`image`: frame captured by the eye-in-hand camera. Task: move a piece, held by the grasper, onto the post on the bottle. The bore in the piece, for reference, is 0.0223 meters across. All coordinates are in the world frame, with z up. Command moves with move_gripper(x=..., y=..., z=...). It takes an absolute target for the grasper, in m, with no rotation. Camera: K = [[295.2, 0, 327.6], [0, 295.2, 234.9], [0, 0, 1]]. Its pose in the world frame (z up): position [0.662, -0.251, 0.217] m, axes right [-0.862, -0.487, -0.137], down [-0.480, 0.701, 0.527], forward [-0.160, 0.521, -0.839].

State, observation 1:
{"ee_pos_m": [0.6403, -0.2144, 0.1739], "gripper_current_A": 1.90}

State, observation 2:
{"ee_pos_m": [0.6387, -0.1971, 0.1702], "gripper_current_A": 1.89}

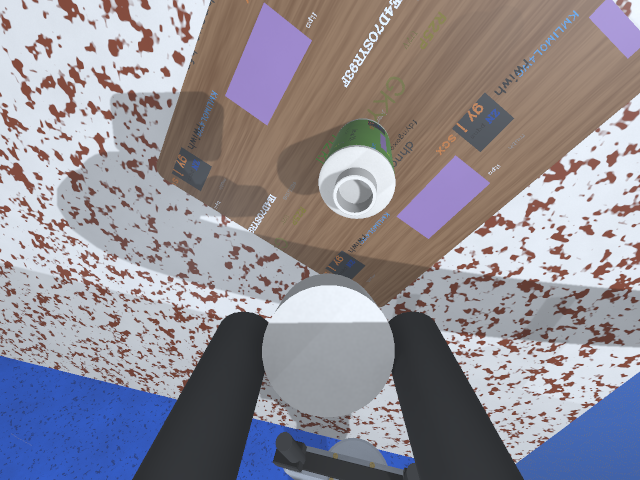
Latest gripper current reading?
1.89 A
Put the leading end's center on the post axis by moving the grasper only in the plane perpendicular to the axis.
move_gripper(x=0.6366, y=-0.1973, z=0.1702)
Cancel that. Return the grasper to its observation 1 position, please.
move_gripper(x=0.6403, y=-0.2144, z=0.1739)
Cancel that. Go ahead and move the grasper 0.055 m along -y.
move_gripper(x=0.6387, y=-0.2521, z=0.1702)
